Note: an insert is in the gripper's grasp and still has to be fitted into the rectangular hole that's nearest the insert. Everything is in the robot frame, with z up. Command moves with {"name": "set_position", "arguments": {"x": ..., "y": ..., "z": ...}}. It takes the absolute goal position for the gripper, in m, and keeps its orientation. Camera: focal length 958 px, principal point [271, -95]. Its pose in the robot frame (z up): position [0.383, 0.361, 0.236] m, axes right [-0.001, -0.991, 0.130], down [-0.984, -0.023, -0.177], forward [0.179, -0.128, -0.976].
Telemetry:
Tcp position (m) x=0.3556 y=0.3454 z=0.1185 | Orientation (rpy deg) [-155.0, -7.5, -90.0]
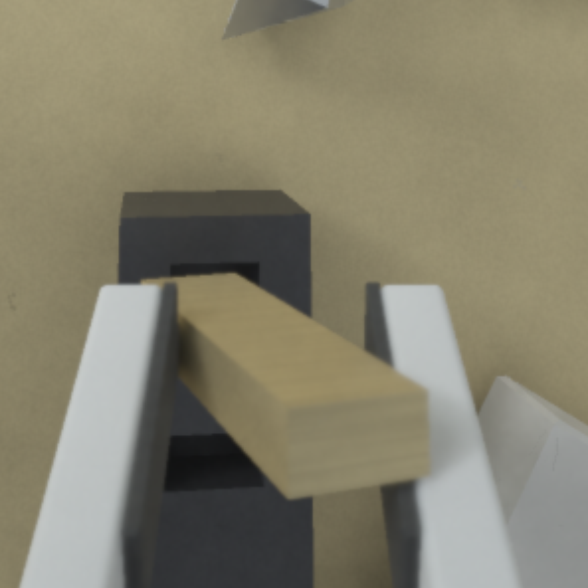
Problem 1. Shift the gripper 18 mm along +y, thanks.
{"name": "set_position", "arguments": {"x": 0.3556, "y": 0.3634, "z": 0.1185}}

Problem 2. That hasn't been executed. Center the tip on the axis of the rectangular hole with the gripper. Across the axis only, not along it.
{"name": "set_position", "arguments": {"x": 0.3549, "y": 0.3409, "z": 0.1185}}
